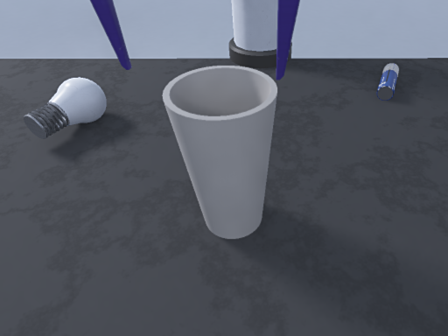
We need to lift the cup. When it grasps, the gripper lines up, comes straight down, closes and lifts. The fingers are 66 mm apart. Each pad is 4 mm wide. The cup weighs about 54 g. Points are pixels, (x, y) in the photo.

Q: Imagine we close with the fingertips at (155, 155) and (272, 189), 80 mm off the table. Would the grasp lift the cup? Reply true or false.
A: false
